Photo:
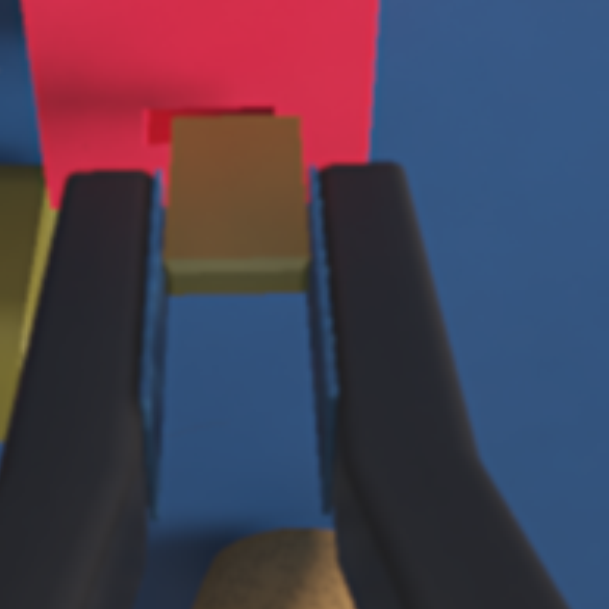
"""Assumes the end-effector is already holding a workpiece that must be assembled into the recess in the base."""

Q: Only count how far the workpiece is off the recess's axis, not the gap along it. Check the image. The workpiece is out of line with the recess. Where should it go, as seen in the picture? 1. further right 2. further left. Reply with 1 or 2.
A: 2
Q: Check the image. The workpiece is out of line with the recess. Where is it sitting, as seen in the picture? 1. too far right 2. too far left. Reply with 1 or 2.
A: 1
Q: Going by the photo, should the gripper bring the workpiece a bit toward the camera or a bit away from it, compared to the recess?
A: A bit away from the camera, 4.9 mm.
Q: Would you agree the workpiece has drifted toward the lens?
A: Yes
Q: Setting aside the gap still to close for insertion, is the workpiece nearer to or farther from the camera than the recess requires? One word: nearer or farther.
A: nearer
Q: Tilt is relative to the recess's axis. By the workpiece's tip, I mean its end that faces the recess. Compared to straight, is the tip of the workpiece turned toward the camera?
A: No
